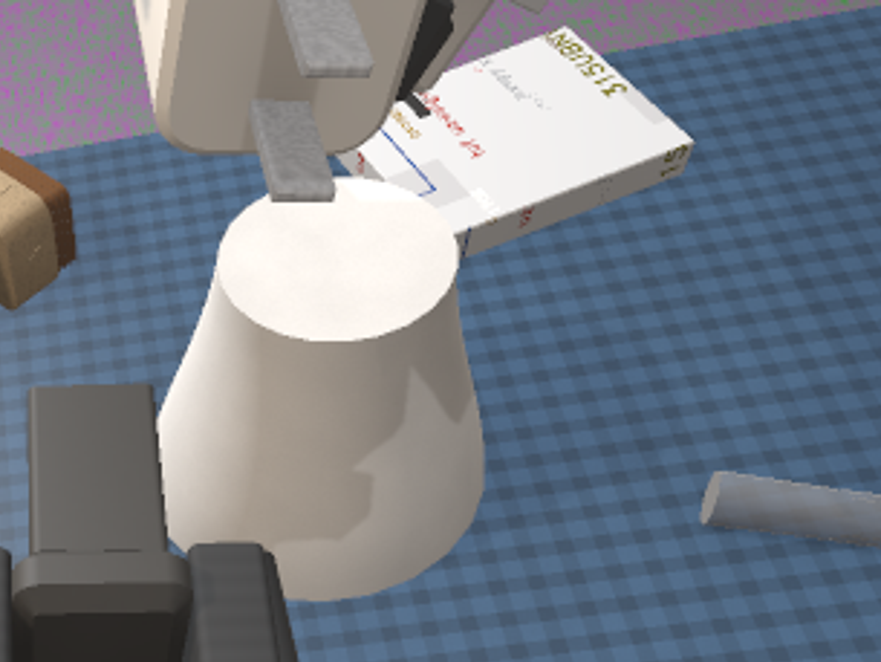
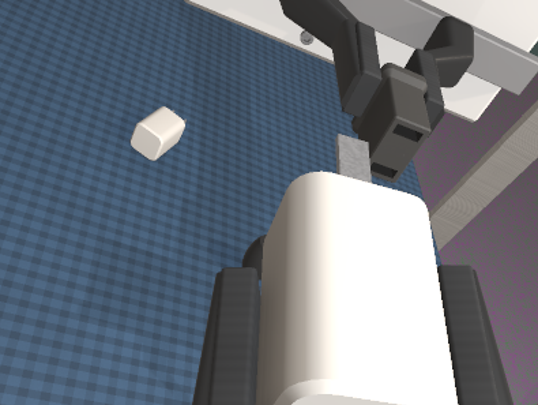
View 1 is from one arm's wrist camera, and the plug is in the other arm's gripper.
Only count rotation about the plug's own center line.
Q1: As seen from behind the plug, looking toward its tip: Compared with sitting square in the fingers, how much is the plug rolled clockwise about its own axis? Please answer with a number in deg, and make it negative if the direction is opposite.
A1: 20

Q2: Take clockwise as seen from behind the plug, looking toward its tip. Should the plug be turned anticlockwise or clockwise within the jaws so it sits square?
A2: Anticlockwise

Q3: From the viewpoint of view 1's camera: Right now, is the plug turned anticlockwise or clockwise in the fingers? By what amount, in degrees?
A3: Anticlockwise, 20 degrees

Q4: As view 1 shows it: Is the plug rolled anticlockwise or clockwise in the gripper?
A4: Anticlockwise
